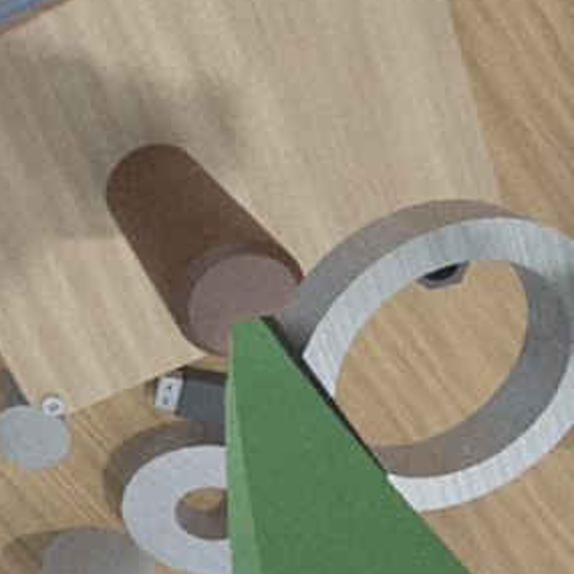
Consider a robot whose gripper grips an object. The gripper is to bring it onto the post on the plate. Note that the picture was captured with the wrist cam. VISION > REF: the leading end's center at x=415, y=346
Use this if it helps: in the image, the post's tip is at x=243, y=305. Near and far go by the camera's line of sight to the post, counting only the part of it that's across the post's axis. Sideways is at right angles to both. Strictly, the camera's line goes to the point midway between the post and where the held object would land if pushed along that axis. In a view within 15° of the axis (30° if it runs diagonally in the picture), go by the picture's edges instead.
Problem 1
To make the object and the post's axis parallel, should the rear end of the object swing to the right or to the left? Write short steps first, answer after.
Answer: Leading end at x=415, y=346
10 mm back along its center line: x=475, y=390
If it were straight, that would be at x=464, y=392
The difference has a component of 9.1 px to the right
At about 10.1 px/mm, that's 9.1 / 10.1 = 0.9 mm
Its rear end leans asin(0.9 / 10) = 5° that way, so its leading end points to the left
Final answer: left
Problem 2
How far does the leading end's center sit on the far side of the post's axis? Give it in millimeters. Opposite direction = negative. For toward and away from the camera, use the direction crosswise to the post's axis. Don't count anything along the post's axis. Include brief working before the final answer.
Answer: Leading end at x=415, y=346, post at x=243, y=305
Gap along the axis ≈ 42.2 mm
Pushed straight on, it lands at x=277, y=219
Its miss has a component of 46.5 px nearer to the camera
Scale that way ≈ 5.4 px/mm
Offset = 46.5 / 5.4 = 8.6 mm
Final answer: -8.6
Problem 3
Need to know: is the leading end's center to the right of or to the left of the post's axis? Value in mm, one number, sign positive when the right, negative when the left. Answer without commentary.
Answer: 13.1
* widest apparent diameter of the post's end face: 114 px
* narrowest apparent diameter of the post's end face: 94 px
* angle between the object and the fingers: 8 degrees
